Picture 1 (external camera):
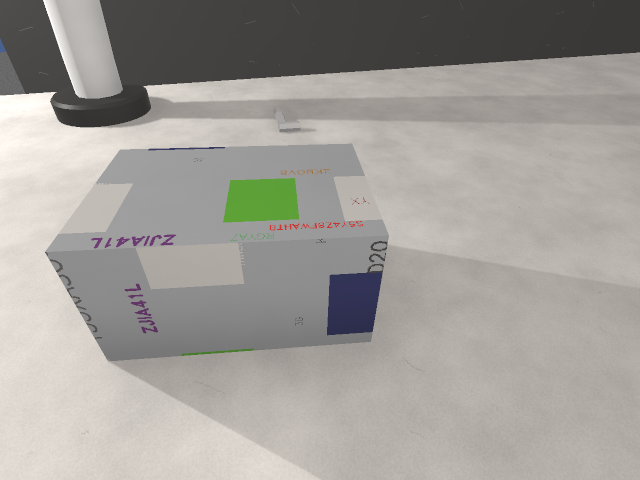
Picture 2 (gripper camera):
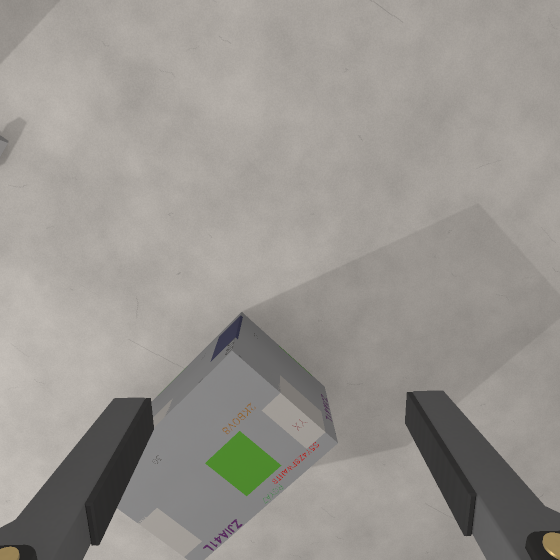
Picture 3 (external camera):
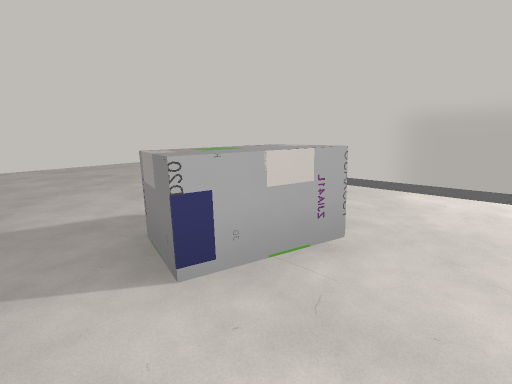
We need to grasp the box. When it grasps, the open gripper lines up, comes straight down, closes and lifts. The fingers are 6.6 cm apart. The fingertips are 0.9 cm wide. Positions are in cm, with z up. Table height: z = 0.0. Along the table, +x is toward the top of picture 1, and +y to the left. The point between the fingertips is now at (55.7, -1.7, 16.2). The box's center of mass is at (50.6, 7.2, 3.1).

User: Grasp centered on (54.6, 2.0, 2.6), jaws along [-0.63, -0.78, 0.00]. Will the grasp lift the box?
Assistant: No.
